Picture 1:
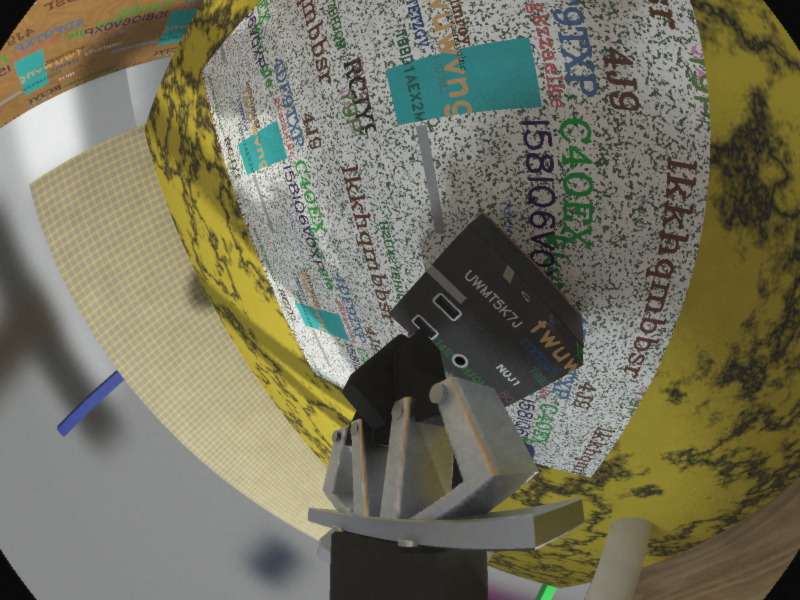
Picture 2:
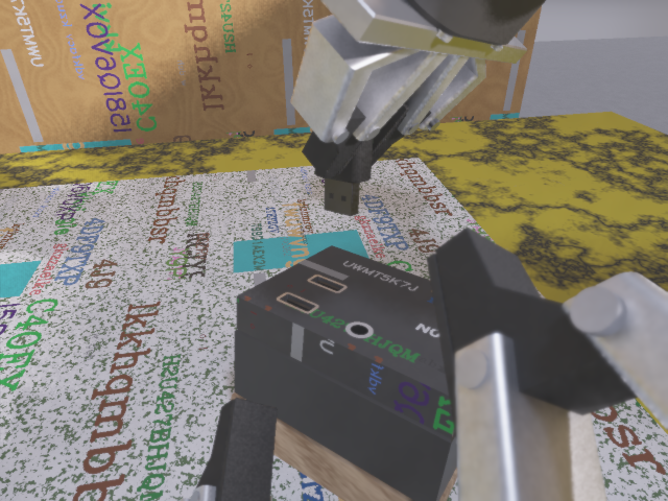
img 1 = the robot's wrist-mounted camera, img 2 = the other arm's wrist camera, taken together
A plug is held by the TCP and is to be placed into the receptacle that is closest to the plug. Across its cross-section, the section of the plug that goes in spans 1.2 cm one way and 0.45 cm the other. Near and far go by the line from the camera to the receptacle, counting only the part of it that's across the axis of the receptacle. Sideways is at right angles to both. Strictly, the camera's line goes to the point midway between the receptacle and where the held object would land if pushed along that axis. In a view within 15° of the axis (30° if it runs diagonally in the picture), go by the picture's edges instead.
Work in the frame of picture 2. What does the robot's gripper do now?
Tilt the plug's tail end 3° to the right and 4° toward the viewer, pivoting on its tip. Turn it 5° anticlockwise, as seen from its tail end. Move the plug 2 mm to the left and 1 mm toward the viewer. Then slide it straight in.
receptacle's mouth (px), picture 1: [447, 307]
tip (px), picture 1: [427, 342]
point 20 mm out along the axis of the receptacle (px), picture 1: [430, 329]
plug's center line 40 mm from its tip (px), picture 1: [364, 406]
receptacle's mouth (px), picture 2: [327, 283]
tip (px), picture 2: [340, 212]
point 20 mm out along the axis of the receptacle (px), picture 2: [331, 234]
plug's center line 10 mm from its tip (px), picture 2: [342, 183]
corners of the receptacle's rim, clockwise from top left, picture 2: [309, 280], [317, 275], [344, 286], [337, 291]
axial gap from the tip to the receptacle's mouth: 28 mm
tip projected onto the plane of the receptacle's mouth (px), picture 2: [333, 283]
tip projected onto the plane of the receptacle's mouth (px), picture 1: [452, 307]
